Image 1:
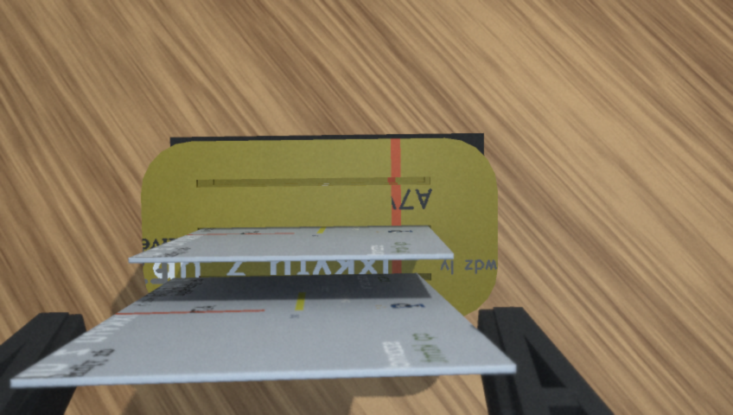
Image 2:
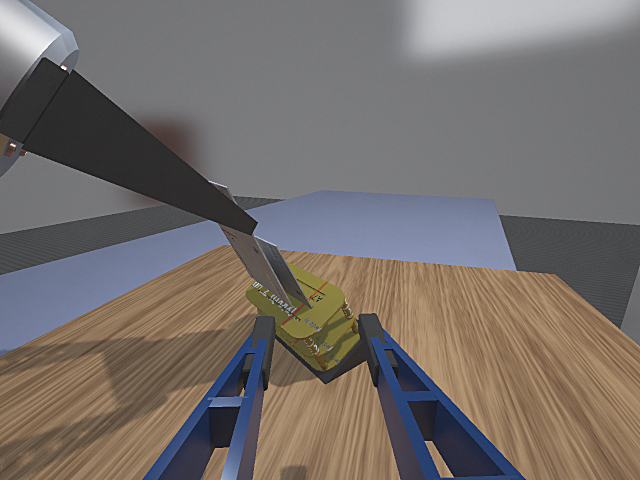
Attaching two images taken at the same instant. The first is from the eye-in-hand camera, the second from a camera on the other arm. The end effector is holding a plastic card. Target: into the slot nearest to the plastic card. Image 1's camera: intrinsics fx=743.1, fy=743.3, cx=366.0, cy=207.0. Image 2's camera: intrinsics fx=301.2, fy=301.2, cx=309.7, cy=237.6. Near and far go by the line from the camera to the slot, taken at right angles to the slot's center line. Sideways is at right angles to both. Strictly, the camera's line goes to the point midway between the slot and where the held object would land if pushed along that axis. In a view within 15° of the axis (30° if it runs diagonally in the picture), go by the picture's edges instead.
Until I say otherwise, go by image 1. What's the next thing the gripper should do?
Swing the plastic card's back end 4° to the left, pivoting on its tip. Shift the plastic card 3.5 mm to the right and 1.7 mm toward the bottom of the picture. Then slide it straight in.
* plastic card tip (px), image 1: (296,277)
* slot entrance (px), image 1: (314,278)
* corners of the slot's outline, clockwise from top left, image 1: (201,275), (428,273), (429,280), (201,283)
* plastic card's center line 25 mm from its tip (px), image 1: (291,293)
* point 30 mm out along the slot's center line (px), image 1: (303,302)
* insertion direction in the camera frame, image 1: [0.00, -0.06, 1.00]
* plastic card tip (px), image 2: (270,290)
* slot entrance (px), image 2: (276,303)
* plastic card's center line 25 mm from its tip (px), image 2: (254,264)
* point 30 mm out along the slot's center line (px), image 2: (256,272)
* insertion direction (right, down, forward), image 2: [0.38, 0.77, 0.51]
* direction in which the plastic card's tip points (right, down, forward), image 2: [0.32, 0.77, 0.55]
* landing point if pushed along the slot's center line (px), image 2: (276,300)
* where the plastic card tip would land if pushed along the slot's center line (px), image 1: (300,271)
